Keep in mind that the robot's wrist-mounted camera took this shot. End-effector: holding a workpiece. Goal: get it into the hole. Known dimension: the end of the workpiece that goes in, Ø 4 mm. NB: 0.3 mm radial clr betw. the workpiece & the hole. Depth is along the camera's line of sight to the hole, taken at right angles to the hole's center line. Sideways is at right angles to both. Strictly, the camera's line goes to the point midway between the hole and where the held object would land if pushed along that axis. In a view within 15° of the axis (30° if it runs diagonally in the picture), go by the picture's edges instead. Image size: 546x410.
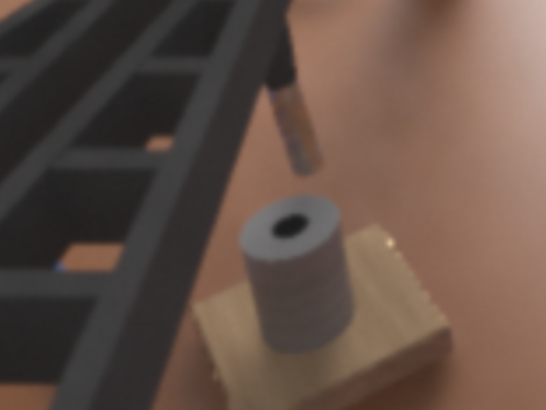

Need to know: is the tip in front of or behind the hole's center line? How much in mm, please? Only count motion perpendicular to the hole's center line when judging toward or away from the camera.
Behind, 8.2 mm
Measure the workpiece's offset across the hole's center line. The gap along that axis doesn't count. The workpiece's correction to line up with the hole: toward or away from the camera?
Toward
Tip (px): [308, 167]
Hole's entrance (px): [290, 226]
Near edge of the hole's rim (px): [292, 237]
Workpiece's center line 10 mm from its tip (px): [288, 104]
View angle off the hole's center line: 52°
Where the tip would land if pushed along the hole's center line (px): [311, 179]
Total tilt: 6°
